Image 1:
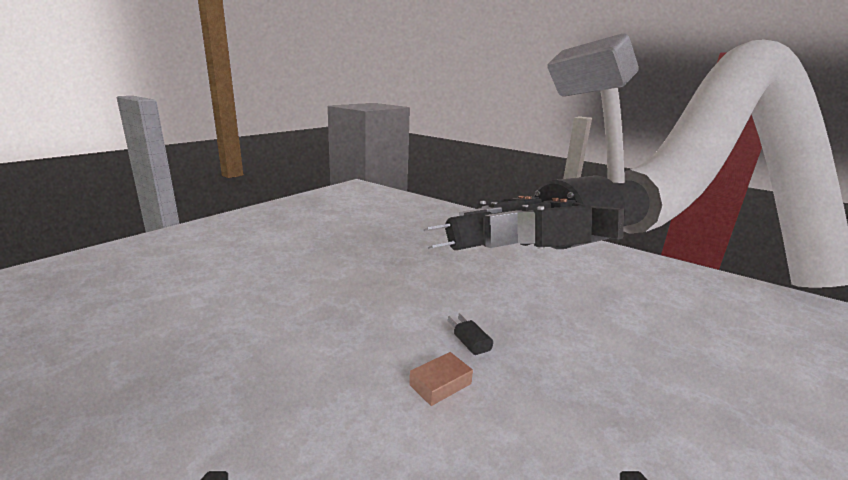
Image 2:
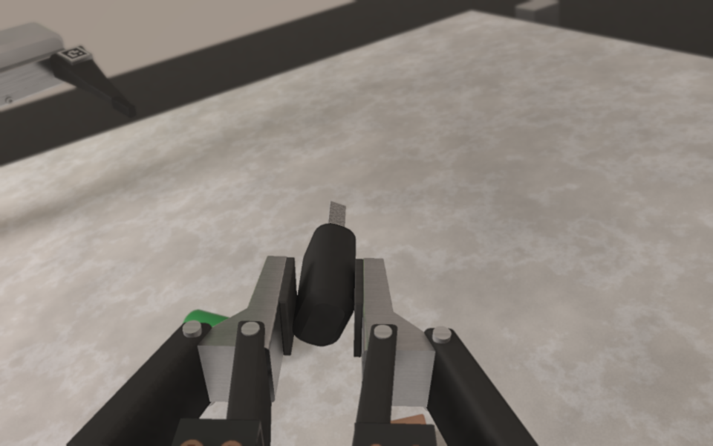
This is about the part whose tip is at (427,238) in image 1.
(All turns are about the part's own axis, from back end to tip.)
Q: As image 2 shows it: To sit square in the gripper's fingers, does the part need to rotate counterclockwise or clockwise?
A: counterclockwise
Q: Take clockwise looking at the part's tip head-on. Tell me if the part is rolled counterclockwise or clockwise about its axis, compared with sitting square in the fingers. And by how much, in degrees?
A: counterclockwise, 20°
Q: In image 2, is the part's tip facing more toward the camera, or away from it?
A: away
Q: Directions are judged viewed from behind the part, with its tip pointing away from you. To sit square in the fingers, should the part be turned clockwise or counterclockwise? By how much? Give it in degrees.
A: counterclockwise, 20°
